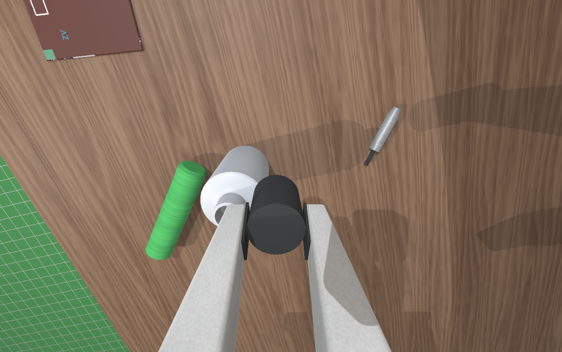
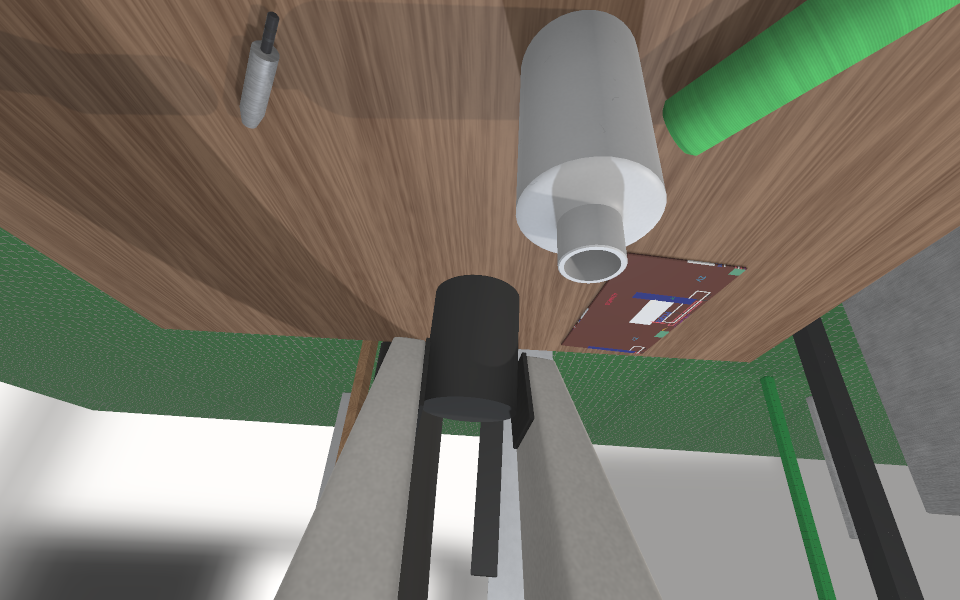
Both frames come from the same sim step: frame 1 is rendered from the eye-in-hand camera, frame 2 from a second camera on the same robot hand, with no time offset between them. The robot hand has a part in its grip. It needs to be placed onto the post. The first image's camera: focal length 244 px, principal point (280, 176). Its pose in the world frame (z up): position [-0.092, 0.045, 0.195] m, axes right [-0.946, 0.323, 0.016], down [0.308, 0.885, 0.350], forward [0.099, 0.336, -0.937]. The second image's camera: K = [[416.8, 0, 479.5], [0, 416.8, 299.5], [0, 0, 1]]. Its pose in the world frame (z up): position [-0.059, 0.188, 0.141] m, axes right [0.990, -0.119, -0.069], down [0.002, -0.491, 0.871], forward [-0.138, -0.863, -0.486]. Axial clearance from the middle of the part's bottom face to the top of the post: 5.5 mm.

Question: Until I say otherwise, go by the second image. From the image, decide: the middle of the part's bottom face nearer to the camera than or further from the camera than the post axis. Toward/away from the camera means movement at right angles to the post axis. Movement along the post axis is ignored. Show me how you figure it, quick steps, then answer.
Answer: The second image: leading end at (477, 296), post at (592, 266)
The first image: leading end at (276, 195), post at (227, 217)
Let g be the gap along the axis, d the offset away from the second image's camera, and s the offset to the right in the second image
s ≈ -29.2 mm
In the second image it looks 5.4 mm out along the axis: 0.83 g + 0.55 d + 0.09 s = 5.4
In the first image it looks -17.0 mm out along the axis: 0.53 g - 0.65 d + 0.54 s = -17.0
Solving: g = 5.5 mm, d = 6.4 mm
=> further
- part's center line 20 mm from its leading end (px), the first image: (276, 216)
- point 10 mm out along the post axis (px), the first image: (224, 227)
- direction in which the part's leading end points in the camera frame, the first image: [-0.02, -0.35, 0.94]
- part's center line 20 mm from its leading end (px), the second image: (471, 368)
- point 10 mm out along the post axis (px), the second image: (594, 301)
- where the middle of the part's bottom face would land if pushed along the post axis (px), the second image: (479, 279)
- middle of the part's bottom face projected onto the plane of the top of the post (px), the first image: (276, 191)
